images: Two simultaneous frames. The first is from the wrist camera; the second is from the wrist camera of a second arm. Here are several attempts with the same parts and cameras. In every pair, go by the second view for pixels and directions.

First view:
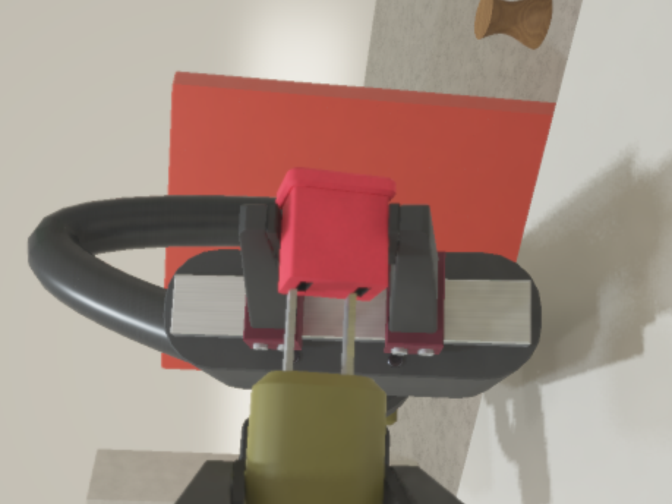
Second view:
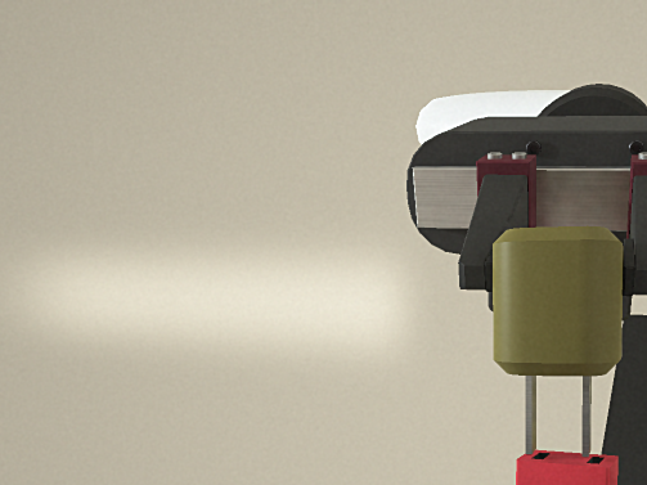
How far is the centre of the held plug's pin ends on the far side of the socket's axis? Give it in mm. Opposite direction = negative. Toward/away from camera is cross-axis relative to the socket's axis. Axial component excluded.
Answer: -0.2
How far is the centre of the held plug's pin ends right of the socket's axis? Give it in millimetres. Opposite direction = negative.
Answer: -2.2
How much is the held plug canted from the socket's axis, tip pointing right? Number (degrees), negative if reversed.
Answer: 1
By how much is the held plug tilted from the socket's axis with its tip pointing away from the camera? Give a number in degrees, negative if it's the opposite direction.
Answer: 1
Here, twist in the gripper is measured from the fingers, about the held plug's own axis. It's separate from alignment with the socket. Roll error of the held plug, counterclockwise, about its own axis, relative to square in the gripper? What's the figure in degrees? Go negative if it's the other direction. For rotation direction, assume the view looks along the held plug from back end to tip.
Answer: -3
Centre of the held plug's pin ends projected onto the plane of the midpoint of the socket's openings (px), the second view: (558, 457)

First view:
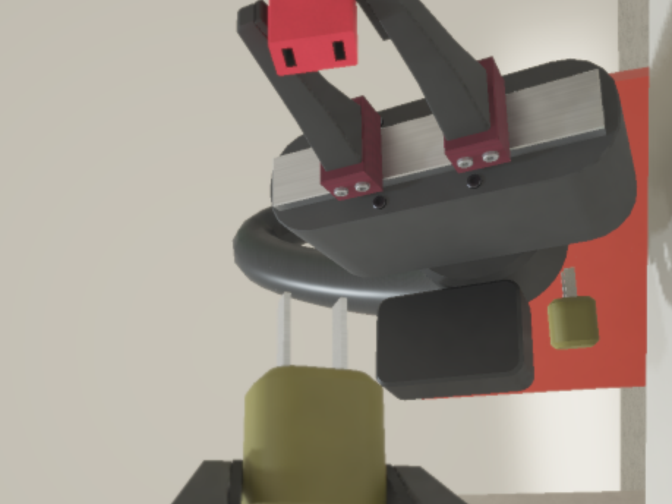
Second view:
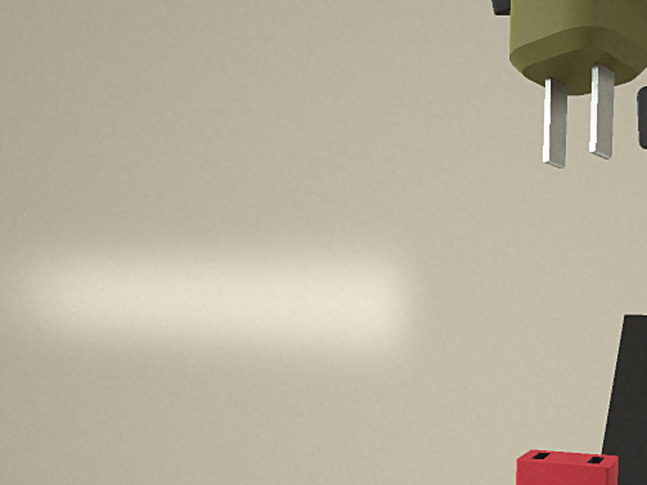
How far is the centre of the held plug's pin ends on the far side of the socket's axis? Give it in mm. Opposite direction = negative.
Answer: 3.4
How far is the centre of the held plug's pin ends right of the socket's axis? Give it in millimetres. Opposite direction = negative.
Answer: 0.4
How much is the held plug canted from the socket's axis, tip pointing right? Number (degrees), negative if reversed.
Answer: 0
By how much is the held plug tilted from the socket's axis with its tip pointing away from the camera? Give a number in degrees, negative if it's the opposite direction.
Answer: -2
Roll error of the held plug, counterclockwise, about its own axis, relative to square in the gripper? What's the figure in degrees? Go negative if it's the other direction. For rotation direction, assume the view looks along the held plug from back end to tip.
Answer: -11
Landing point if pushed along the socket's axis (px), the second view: (570, 455)

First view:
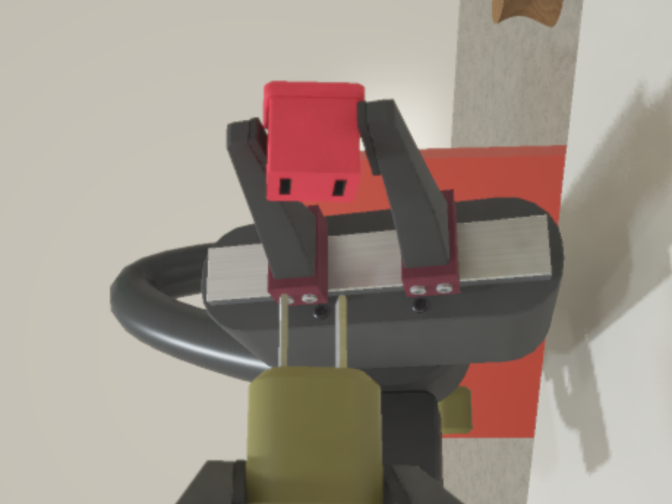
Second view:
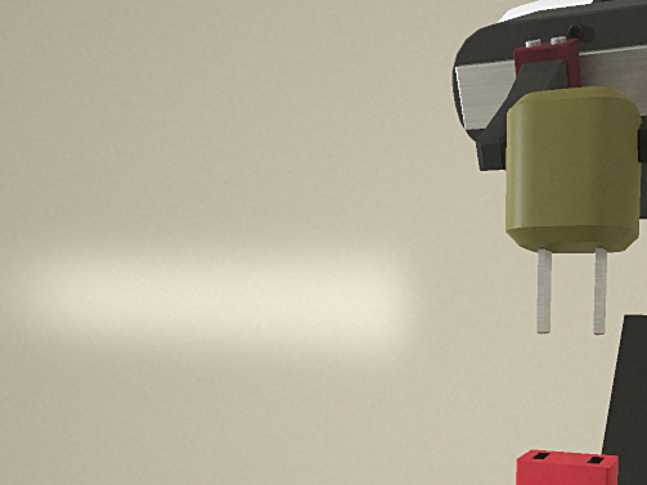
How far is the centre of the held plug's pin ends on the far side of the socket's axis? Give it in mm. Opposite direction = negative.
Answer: 0.0
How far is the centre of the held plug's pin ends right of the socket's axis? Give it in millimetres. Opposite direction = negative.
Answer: 0.0
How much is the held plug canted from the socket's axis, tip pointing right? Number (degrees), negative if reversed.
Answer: 0
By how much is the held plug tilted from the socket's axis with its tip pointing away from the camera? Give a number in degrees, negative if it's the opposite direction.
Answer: 0
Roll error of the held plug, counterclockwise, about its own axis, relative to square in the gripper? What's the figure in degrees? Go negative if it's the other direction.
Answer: 0
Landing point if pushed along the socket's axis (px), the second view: (568, 458)

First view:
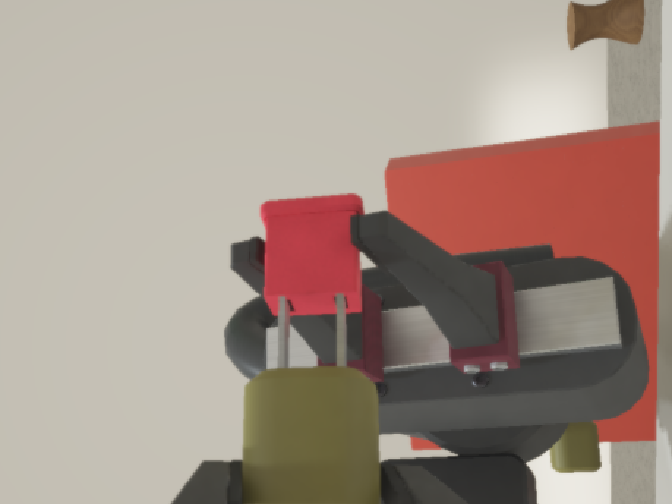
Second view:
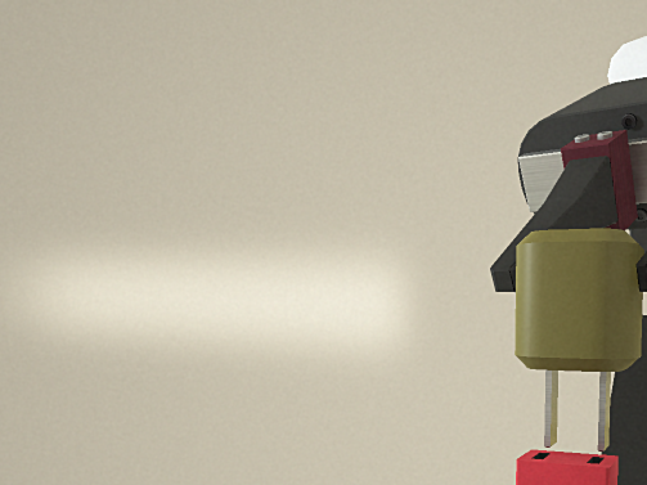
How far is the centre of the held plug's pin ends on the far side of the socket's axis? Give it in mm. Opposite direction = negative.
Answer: 6.2
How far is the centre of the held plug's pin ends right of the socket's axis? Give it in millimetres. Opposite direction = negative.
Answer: 1.9
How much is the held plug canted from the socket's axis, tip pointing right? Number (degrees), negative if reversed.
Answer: 0
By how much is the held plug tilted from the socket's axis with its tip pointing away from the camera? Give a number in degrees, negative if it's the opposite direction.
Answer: 0
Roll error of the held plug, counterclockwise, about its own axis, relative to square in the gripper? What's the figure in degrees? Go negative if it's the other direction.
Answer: 12
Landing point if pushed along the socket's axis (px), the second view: (576, 452)

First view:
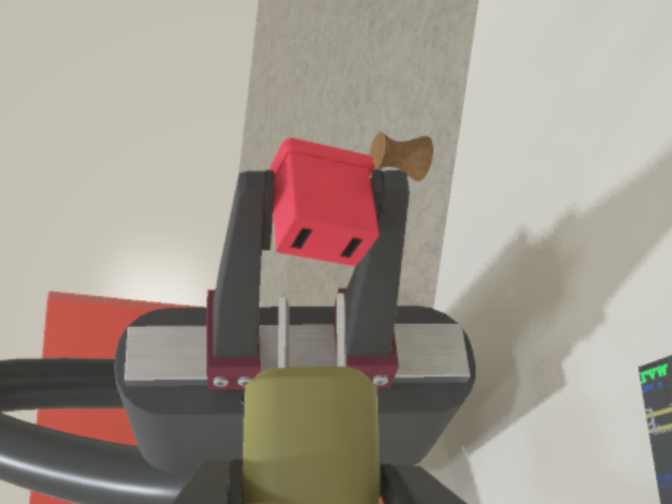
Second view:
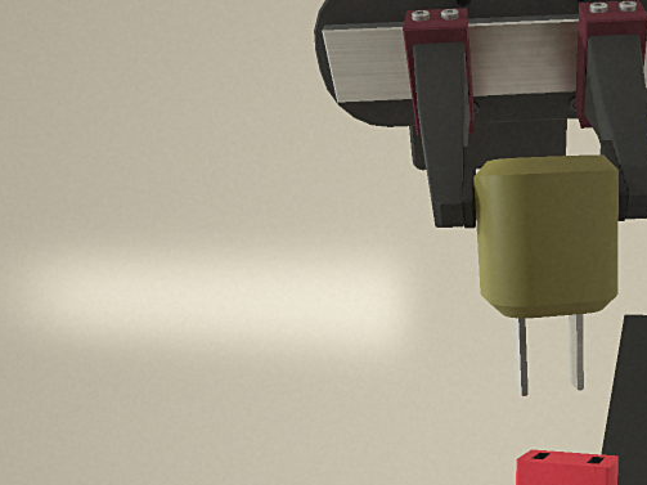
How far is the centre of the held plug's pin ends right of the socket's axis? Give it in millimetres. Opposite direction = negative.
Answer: -4.6
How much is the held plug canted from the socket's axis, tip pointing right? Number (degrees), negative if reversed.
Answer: 2
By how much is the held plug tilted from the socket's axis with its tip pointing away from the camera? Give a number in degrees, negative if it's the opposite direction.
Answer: 12
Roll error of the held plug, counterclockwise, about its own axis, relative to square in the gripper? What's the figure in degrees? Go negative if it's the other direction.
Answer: 11
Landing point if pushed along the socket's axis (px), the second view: (548, 457)

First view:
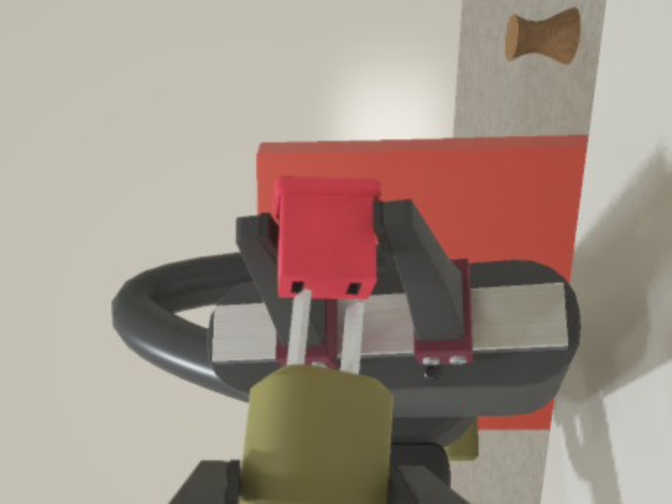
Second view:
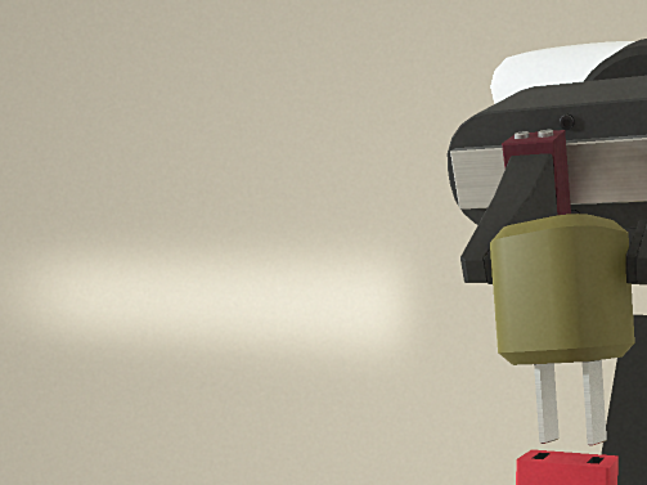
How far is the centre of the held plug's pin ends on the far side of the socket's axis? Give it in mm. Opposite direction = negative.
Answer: 1.8
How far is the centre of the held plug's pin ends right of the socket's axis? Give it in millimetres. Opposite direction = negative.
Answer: 1.0
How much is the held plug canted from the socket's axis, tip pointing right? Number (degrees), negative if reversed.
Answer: 5
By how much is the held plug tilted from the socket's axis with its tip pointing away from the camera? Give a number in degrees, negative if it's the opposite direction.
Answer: -1
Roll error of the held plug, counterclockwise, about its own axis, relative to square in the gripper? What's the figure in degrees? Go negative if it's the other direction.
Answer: -18
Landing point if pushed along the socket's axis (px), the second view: (572, 456)
